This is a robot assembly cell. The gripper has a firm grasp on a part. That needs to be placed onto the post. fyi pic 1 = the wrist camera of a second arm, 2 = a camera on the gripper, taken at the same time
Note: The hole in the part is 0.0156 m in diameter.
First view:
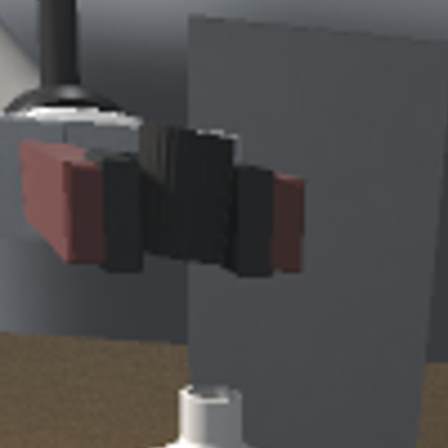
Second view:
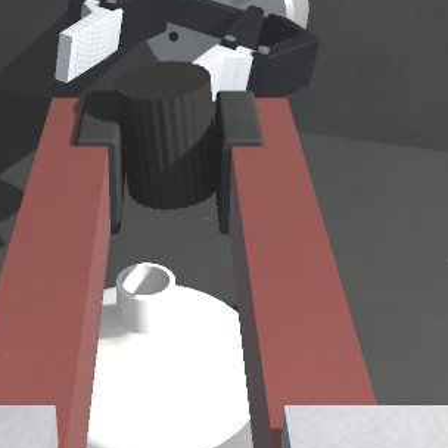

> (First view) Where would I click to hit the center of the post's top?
(212, 393)
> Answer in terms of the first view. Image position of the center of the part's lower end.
(177, 254)
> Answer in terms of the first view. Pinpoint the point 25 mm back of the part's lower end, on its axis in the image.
(188, 133)
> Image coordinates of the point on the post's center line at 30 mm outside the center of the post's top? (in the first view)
(212, 259)
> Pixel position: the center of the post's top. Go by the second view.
(145, 280)
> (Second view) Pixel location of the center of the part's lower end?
(173, 185)
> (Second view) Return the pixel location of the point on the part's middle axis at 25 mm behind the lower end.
(162, 82)
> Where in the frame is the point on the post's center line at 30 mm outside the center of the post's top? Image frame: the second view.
(144, 173)
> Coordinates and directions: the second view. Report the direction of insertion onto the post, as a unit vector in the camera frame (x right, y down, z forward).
[0.00, 0.90, 0.43]
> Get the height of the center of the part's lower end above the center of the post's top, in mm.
30.0 mm
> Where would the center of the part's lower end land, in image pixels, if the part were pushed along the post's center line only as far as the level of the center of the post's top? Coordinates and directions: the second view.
(173, 293)
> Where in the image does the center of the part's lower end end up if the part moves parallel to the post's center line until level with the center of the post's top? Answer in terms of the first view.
(178, 388)
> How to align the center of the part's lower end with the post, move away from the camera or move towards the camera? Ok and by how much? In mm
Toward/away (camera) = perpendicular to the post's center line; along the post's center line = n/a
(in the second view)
Away, 5.4 mm
